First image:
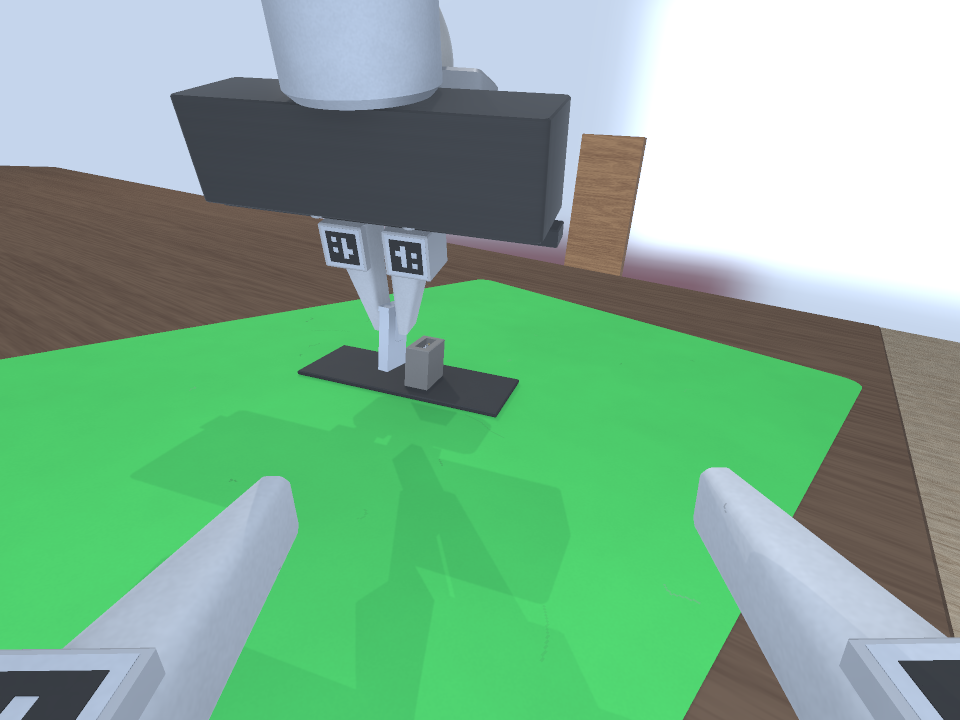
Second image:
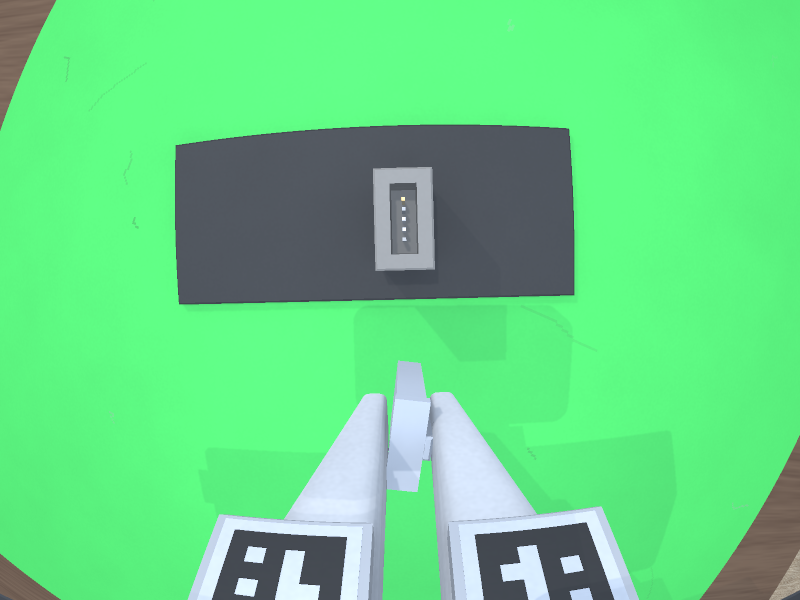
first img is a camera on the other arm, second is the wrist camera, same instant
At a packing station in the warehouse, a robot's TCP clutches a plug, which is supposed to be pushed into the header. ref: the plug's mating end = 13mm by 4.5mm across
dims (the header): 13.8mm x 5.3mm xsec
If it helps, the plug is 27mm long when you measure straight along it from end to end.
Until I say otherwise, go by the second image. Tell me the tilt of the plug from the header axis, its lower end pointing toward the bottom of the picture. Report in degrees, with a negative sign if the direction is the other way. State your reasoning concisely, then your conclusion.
Lower end at (405, 392)
20 mm back along its center line: (406, 429)
If it were straight, that would be at (405, 431)
The difference has a component of 1.8 px toward the top of the picture
At about 5.75 px/mm, that's 1.8 / 5.75 = 0.3 mm
Its top leans asin(0.3 / 20) = 1° that way, so its lower end points toward the bottom of the picture
Answer: 1

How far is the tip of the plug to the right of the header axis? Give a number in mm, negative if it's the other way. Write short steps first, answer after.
Lower end at (405, 392), header at (403, 218)
Gap along the axis ≈ 0.3 mm
Pushed straight in, it lands at (405, 392)
Its miss has a component of 1.9 px to the right
Scale that way ≈ 5.16 px/mm
Offset = 1.9 / 5.16 = 0.4 mm
Answer: 0.4

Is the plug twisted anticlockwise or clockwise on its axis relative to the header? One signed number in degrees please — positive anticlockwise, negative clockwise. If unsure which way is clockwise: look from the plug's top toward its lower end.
-8

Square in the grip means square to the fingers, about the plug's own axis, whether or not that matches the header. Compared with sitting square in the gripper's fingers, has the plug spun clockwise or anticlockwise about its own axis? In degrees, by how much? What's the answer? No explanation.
8° clockwise

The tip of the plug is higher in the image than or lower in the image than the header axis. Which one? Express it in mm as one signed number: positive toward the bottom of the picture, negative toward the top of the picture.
34.4
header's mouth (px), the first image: (425, 343)
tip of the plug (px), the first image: (392, 366)
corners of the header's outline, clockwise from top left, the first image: (414, 346), (426, 337), (436, 339), (425, 348)
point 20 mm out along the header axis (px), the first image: (427, 302)
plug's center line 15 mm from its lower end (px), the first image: (393, 332)
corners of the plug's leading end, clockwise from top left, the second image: (398, 360), (420, 362), (412, 423), (390, 421)
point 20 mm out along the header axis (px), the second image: (403, 209)
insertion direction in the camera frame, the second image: [0.02, -0.11, 0.99]
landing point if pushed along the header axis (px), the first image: (392, 367)

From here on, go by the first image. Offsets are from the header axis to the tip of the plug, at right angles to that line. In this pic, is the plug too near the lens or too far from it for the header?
Too near

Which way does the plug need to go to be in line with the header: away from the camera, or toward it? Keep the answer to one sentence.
It needs to go away from the camera.
